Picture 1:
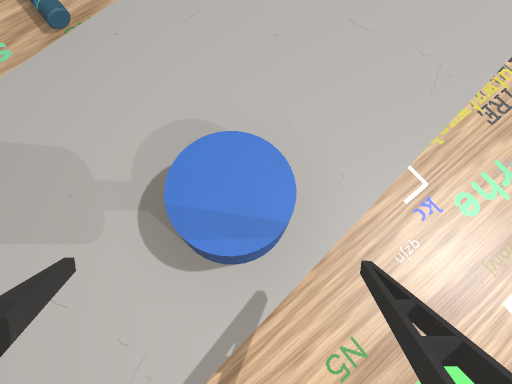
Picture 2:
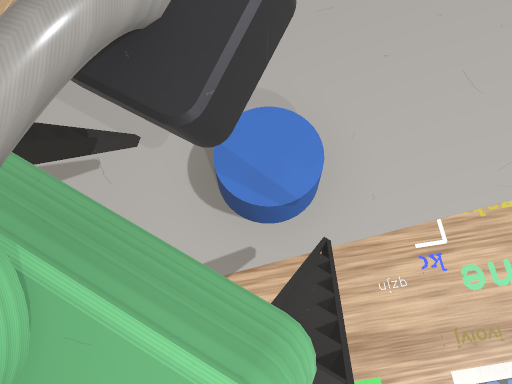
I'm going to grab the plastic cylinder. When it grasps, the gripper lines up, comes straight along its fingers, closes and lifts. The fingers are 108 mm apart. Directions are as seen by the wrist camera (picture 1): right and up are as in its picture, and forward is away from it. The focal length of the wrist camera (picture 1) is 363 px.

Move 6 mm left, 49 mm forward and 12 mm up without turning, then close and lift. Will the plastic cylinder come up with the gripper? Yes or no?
Yes

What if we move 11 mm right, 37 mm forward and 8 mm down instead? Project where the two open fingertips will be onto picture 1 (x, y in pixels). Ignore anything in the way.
(136, 264) and (360, 267)

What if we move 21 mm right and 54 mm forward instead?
(166, 243) and (370, 246)

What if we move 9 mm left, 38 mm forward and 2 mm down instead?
(95, 251) and (319, 254)

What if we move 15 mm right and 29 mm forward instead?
(140, 251) and (375, 254)

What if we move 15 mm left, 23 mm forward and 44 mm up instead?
(68, 152) and (313, 157)

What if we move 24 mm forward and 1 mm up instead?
(101, 251) and (345, 253)

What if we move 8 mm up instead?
(75, 242) and (360, 245)
